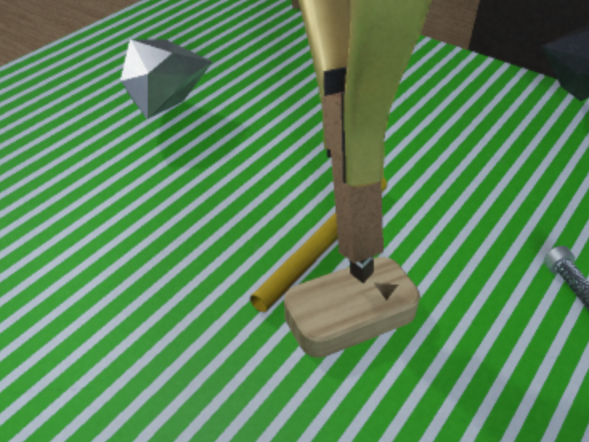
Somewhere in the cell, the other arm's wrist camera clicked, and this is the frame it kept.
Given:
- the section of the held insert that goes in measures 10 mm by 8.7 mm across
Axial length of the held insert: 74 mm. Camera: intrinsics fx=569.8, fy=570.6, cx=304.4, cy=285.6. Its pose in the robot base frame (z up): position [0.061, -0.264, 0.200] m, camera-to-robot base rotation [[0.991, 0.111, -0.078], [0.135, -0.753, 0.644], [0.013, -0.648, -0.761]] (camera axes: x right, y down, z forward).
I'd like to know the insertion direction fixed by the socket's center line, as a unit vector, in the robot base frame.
[0.00, 0.00, -1.00]
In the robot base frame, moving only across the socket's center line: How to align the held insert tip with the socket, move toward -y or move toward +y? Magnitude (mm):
1 mm +y
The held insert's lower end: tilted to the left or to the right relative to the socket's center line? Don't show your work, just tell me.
right
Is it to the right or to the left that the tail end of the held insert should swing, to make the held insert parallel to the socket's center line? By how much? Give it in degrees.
10° right
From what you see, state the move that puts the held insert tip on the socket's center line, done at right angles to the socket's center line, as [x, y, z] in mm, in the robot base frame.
[10.8, 1.5, 0.0]
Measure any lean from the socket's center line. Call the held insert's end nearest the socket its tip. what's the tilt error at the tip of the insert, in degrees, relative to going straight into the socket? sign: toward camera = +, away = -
+16°
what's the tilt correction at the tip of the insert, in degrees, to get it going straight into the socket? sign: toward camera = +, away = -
-16°
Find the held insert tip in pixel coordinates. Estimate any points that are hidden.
(362, 277)
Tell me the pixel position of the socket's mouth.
(386, 288)
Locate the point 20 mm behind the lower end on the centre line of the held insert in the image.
(360, 234)
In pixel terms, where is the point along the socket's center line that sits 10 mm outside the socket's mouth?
(389, 273)
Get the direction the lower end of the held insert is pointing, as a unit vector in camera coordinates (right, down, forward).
[0.10, 0.84, 0.53]
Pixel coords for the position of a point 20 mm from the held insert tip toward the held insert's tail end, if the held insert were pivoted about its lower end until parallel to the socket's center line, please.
(367, 243)
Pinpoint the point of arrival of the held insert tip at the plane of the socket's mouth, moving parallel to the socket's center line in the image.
(361, 288)
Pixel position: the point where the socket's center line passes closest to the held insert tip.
(388, 277)
